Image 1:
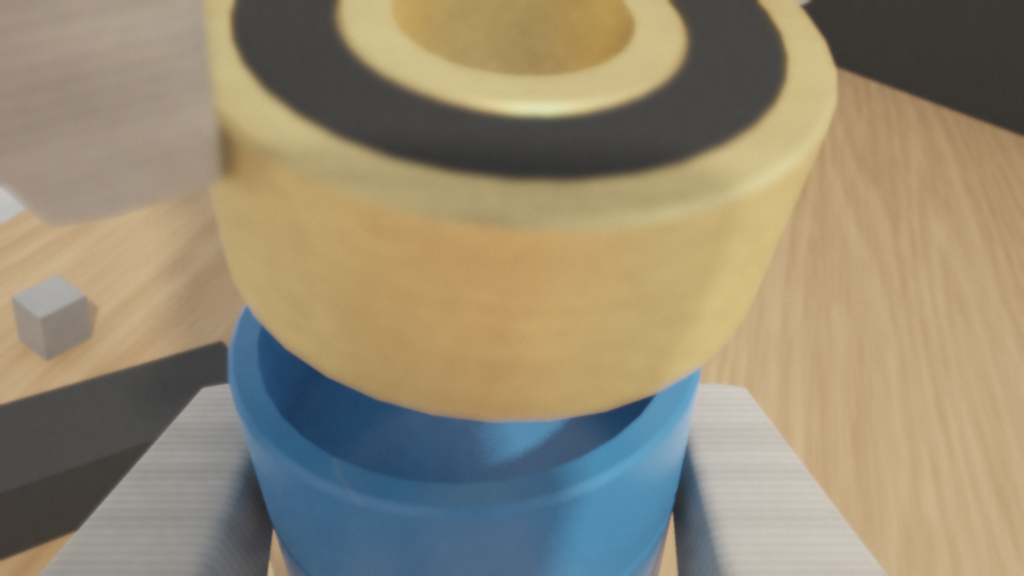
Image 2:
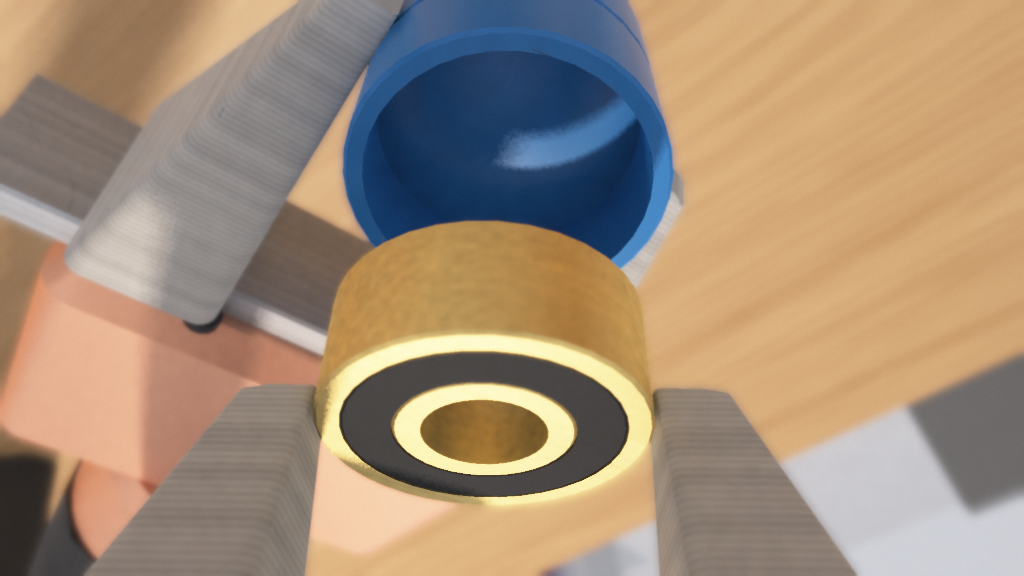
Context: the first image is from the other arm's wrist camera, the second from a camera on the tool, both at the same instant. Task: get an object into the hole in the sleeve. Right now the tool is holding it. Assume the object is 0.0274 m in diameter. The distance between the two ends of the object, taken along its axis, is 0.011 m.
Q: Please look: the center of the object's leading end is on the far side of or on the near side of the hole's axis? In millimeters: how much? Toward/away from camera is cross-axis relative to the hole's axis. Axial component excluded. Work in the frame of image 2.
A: 6.3 mm to the far side
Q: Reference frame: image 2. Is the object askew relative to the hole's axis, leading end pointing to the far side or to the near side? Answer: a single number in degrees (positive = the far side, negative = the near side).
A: -8.6
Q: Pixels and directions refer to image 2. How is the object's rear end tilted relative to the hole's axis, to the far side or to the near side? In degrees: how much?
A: 8.6° to the far side
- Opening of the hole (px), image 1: (467, 317)
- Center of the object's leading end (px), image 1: (497, 202)
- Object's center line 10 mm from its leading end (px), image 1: (513, 23)
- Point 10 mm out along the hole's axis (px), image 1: (461, 191)
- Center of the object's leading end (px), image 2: (488, 329)
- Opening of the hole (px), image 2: (507, 187)
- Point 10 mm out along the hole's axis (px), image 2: (505, 253)
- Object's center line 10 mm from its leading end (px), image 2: (484, 427)
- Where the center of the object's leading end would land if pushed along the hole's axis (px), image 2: (492, 238)
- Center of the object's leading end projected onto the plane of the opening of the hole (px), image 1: (499, 380)
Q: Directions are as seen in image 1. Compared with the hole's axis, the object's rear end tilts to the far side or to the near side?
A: Near side
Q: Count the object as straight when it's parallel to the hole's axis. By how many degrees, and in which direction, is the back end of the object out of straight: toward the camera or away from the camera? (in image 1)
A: 7.4°, toward the camera
